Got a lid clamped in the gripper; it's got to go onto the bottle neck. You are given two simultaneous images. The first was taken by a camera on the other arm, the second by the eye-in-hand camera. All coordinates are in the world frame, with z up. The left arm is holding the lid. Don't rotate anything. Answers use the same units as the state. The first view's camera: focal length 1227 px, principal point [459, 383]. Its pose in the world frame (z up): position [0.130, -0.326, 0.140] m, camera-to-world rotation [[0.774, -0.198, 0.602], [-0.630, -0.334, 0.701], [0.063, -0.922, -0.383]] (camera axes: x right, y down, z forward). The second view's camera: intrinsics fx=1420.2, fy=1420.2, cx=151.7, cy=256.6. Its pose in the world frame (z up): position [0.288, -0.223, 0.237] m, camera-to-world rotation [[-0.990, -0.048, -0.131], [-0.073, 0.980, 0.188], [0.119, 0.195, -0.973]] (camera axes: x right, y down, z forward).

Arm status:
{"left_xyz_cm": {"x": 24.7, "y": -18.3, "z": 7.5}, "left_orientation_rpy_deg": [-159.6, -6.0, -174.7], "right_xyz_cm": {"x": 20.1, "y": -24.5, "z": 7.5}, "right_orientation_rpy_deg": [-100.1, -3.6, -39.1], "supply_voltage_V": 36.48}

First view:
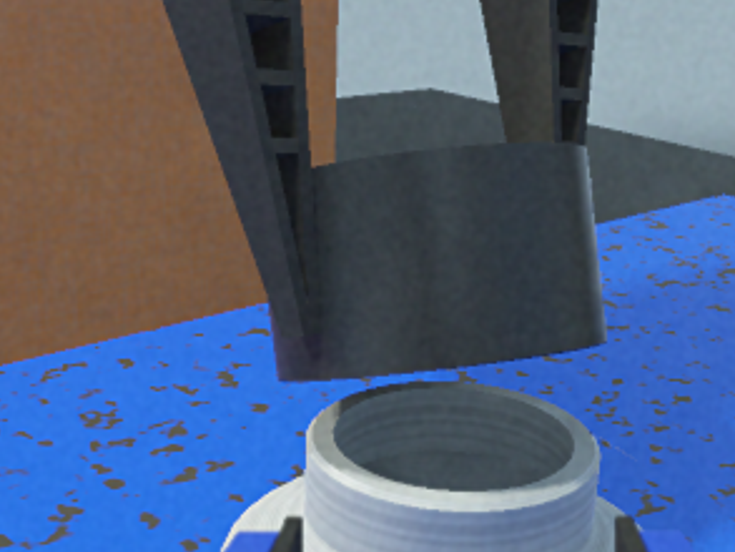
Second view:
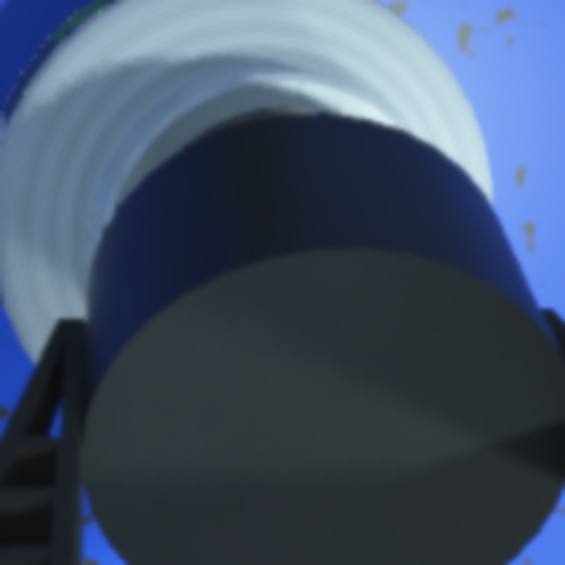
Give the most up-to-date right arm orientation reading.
[-100.1, -3.6, -39.1]
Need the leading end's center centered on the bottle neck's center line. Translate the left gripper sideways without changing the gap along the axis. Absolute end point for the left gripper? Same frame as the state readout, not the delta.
{"x": 24.7, "y": -18.7, "z": 7.5}
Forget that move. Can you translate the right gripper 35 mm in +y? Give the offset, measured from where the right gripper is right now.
{"x": 0.0, "y": 3.5, "z": 0.0}
